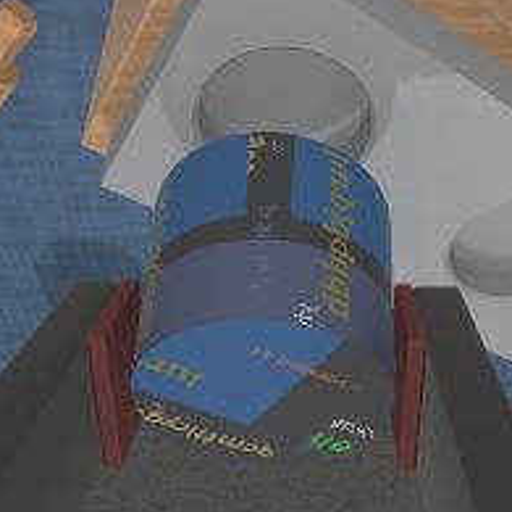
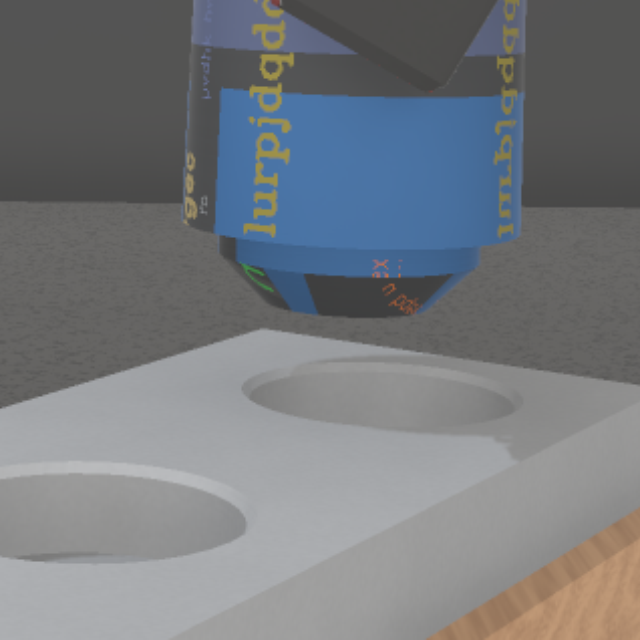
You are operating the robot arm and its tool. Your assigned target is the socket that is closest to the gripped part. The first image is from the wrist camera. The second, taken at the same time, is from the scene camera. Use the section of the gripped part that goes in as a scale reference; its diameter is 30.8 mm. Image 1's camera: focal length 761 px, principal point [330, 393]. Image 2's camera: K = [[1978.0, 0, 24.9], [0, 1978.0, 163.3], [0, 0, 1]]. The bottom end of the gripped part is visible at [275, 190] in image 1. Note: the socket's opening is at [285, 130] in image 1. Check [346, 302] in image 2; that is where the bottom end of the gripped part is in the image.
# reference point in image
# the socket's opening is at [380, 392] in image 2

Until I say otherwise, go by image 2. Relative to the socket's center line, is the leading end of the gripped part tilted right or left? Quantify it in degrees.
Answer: 1° left

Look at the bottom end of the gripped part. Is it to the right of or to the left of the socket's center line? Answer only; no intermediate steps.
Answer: left

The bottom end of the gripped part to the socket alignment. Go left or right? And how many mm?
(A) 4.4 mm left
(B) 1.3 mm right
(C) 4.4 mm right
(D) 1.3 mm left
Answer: C

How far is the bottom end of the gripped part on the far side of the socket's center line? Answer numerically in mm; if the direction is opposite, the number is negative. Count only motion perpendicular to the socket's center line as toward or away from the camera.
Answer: 1.3

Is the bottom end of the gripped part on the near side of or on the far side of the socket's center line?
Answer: far side
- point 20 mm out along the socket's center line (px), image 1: [283, 211]
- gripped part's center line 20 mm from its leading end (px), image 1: [271, 276]
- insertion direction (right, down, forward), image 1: [-0.02, -0.85, 0.53]
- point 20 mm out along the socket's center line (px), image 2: [385, 226]
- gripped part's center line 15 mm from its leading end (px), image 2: [350, 177]
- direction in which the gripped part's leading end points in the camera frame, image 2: [-0.02, 0.99, 0.11]
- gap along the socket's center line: 10.5 mm
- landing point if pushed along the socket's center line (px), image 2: [343, 388]
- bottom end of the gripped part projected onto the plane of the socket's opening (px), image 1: [276, 149]
